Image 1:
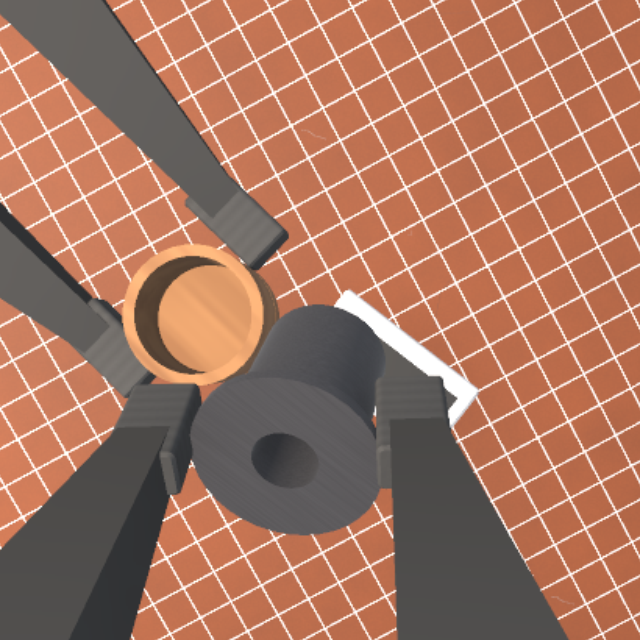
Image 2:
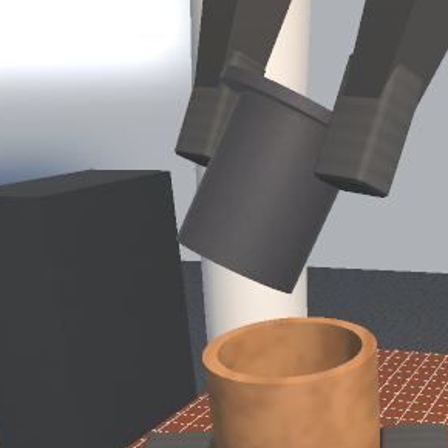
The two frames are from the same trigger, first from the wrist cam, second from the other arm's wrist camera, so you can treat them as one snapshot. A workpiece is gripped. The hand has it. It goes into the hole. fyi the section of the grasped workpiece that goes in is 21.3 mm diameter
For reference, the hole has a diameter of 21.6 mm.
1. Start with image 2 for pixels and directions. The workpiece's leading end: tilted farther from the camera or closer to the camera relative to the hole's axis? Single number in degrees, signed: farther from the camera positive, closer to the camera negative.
-12

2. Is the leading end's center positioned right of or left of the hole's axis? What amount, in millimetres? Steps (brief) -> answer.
Leading end at (234, 266), hole at (290, 347)
Gap along the axis ≈ 5.8 mm
Pushed straight in, it lands at (238, 298)
Its miss has a component of 45.5 px left
Scale that way ≈ 6.25 px/mm
Offset = 45.5 / 6.25 = 7.3 mm
=> Left, 7.3 mm

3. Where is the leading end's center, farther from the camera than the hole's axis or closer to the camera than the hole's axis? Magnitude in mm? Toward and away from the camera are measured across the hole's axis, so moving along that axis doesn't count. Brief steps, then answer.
Image 2: leading end at (234, 266), hole at (290, 347)
Image 1: leading end at (325, 359), hole at (192, 315)
Let g be the gap along the axis, d the offset away from image 2's camera, and s the offset to the right in image 2
s ≈ -7.3 mm
In image 2 it looks 14.6 mm out along the axis: 0.93 g + 0.37 d + 0.01 s = 14.6
In image 1 it looks -23.5 mm out along the axis: 0.24 g - 0.9 d + 0.38 s = -23.5
Solving: g = 6.0 mm, d = 24.6 mm
=> Farther, 24.6 mm

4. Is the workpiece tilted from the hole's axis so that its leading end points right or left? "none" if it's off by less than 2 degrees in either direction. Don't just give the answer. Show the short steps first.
Leading end at (234, 266)
20 mm back along its center line: (283, 157)
If it were straight, that would be at (220, 145)
The difference has a component of 62.1 px right
At about 6.15 px/mm, that's 62.1 / 6.15 = 10.1 mm
Its tail end leans asin(10.1 / 20) = 30° that way, so its leading end points left
=> Left
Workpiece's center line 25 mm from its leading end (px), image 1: (290, 446)
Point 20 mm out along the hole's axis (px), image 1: (162, 309)
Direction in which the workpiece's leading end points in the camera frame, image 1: [0.17, -0.53, 0.83]
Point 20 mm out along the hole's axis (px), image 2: (277, 213)
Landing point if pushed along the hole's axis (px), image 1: (327, 358)
